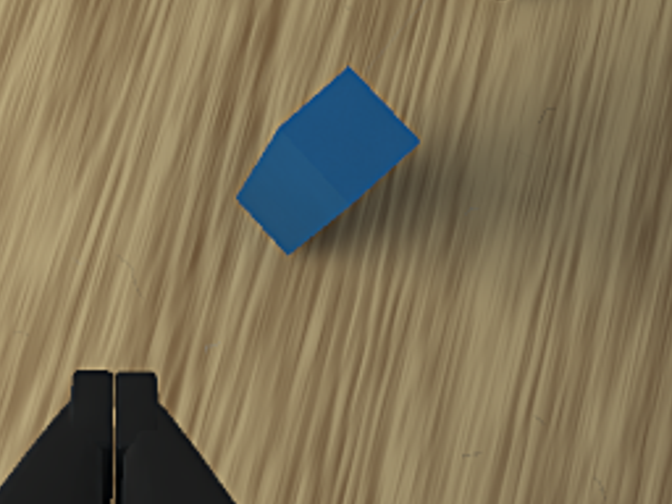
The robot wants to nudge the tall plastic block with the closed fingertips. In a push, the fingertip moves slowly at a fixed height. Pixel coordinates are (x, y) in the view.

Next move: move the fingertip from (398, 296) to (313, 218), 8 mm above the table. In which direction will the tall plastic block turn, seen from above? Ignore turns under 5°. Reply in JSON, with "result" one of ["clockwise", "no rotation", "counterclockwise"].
{"result": "no rotation"}
